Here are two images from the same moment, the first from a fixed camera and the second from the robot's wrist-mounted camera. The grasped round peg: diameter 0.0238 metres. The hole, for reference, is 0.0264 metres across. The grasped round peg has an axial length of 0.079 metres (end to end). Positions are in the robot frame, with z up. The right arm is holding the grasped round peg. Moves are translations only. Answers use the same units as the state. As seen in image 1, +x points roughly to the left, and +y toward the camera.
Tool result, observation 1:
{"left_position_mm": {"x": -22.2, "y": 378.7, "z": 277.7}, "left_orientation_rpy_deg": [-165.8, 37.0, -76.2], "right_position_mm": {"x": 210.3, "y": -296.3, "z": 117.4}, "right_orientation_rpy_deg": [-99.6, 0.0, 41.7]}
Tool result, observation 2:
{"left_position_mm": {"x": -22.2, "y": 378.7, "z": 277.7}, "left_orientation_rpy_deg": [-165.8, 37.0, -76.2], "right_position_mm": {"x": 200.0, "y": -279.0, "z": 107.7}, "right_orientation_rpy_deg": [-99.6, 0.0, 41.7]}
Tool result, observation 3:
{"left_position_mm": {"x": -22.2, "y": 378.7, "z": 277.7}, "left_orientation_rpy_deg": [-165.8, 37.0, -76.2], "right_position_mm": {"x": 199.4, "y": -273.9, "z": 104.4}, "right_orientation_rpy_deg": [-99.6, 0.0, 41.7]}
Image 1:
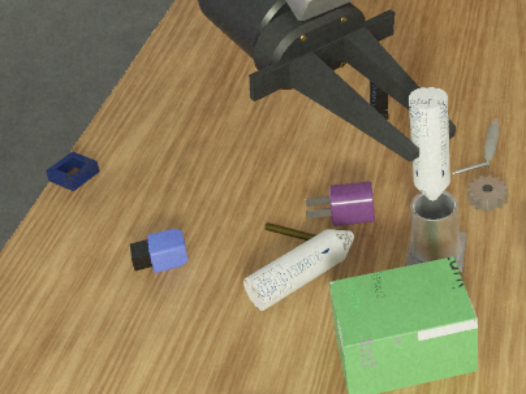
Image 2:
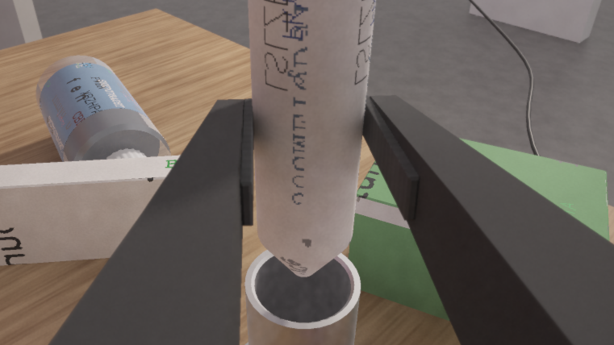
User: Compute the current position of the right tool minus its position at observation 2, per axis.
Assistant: {"x": -0.6, "y": 5.1, "z": -3.3}
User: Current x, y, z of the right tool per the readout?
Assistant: {"x": 199.4, "y": -273.9, "z": 104.4}
